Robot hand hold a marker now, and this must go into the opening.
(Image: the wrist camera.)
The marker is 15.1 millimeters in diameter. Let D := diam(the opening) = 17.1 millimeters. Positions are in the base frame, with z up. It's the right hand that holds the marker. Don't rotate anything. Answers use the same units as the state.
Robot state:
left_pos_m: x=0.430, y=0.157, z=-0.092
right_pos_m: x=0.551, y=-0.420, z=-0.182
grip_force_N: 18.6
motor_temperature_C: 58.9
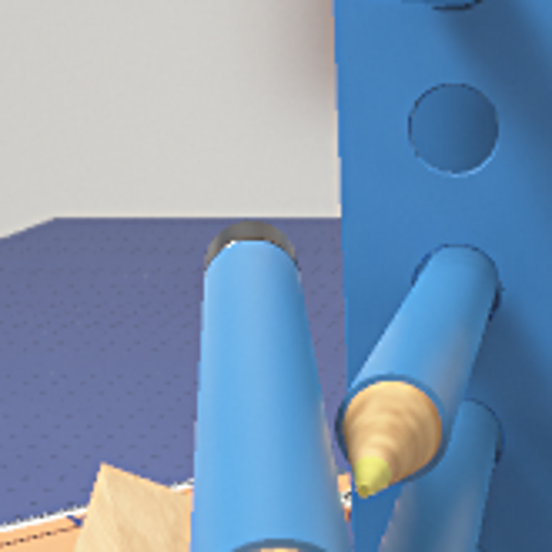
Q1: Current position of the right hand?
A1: x=0.551, y=-0.420, z=-0.182
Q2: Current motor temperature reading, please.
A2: 58.9 C
